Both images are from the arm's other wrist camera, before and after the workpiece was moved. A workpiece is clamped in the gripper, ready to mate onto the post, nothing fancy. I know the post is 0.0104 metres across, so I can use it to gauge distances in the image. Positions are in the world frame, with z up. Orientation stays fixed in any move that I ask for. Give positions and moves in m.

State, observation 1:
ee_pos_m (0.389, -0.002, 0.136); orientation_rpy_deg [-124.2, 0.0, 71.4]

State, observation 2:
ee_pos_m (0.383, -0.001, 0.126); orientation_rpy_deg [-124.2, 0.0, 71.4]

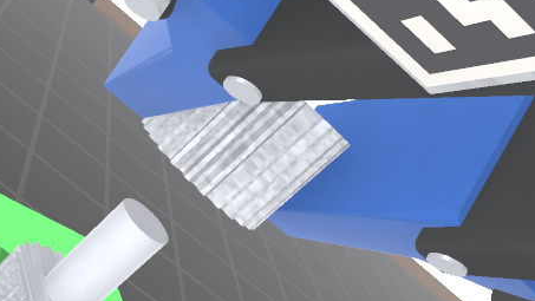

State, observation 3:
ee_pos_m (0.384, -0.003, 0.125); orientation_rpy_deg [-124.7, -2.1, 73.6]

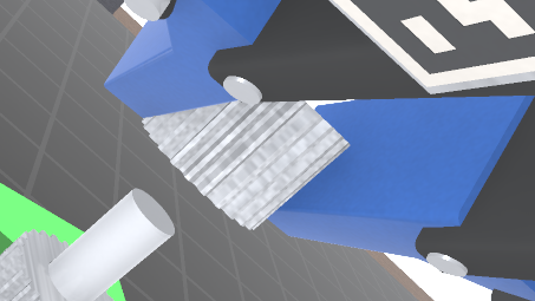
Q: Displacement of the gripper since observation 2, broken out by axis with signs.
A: (0.001, -0.002, -0.001)
